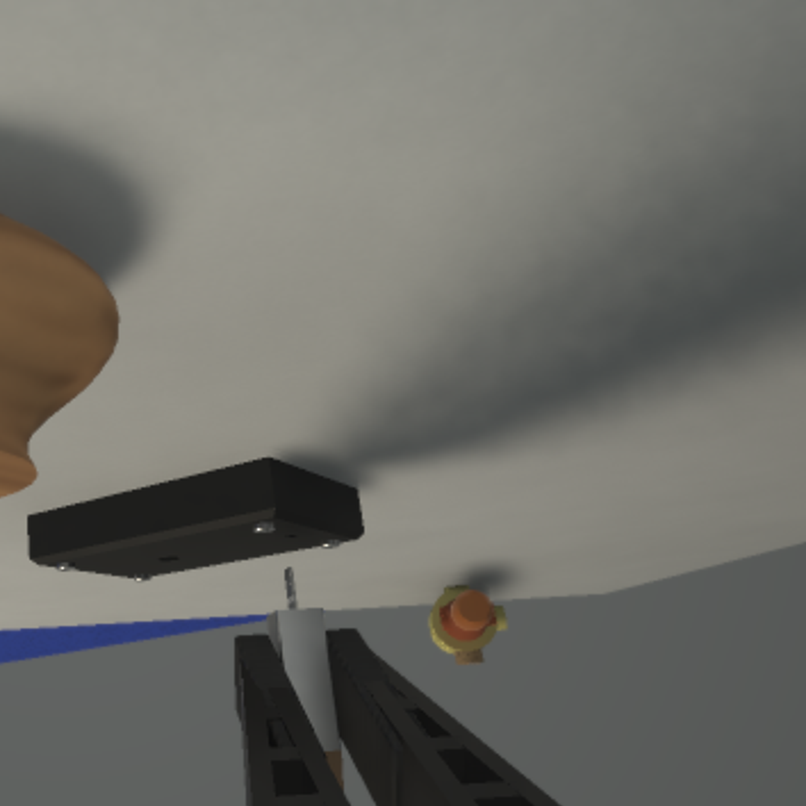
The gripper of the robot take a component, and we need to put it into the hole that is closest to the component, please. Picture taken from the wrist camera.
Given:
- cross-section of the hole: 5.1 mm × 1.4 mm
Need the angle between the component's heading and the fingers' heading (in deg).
58°

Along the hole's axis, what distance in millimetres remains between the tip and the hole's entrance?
6.9 mm

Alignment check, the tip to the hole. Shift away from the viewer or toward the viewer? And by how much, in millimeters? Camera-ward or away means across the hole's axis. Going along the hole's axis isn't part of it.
Unclear from this view: probably between 2.0 mm toward and 9.0 mm away. A closer look or another angle would help.

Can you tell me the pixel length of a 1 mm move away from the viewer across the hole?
0.9

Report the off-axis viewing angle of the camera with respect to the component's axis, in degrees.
82°

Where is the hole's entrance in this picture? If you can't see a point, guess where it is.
(291, 535)

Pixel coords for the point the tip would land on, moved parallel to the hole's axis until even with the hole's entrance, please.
(283, 533)

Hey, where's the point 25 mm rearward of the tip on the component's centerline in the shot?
(305, 702)

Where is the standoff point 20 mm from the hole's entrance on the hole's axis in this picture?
(304, 638)

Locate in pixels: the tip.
(288, 568)

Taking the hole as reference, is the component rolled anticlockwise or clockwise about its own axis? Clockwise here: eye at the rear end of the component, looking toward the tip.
clockwise
